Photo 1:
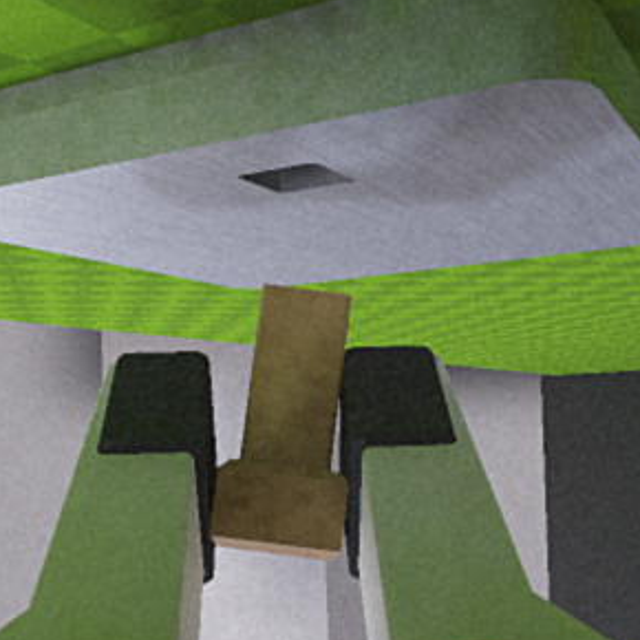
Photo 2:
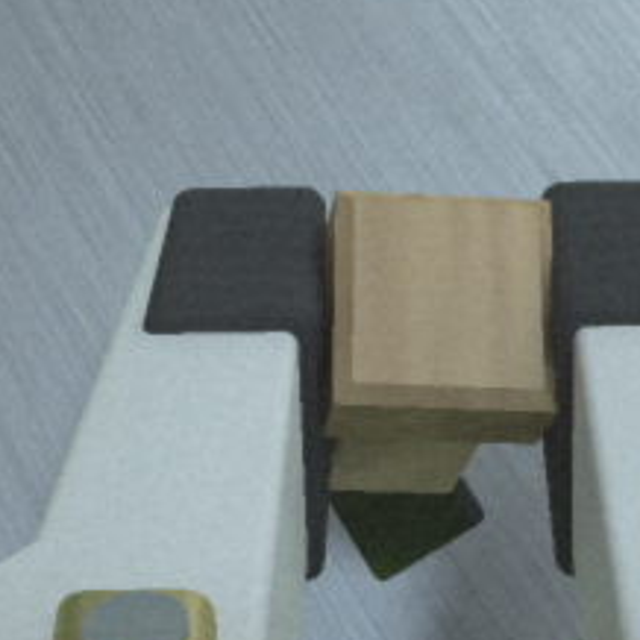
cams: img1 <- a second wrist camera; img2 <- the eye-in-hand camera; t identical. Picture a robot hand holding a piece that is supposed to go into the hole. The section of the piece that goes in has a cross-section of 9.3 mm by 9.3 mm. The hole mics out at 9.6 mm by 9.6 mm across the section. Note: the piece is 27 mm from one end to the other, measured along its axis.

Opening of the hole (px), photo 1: [296, 178]
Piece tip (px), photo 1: [306, 299]
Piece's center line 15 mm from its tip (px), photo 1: [288, 437]
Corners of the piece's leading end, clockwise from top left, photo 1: [262, 283], [352, 295], [345, 313], [263, 302]
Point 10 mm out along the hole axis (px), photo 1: [299, 272]
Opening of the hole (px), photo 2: [400, 498]
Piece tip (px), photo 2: [387, 424]
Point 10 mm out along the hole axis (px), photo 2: [397, 450]
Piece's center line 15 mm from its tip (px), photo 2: [418, 358]
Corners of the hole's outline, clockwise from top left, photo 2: [313, 478], [422, 414], [489, 518], [378, 585]
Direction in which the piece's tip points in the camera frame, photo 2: [-0.14, 0.48, 0.87]
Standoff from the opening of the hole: 12.8 mm
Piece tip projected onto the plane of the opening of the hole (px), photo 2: [393, 487]
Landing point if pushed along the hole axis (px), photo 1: [302, 180]

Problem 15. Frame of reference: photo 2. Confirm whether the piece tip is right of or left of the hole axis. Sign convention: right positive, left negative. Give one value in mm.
-0.5

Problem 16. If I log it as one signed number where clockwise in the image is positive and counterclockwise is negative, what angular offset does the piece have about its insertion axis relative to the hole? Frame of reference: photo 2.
31°

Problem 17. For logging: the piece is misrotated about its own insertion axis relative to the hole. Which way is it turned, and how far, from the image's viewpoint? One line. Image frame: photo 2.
clockwise 31 degrees

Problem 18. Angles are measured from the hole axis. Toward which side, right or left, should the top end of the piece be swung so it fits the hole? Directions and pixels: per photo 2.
left

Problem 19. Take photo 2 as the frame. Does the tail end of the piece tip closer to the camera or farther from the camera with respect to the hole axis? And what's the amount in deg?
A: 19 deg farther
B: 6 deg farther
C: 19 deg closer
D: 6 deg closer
D

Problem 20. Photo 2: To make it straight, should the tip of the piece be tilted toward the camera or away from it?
The tip should be tilted 6° toward the camera.

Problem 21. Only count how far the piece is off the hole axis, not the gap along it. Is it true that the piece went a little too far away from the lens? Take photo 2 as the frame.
Yes

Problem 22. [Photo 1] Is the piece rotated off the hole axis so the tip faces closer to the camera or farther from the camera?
Farther
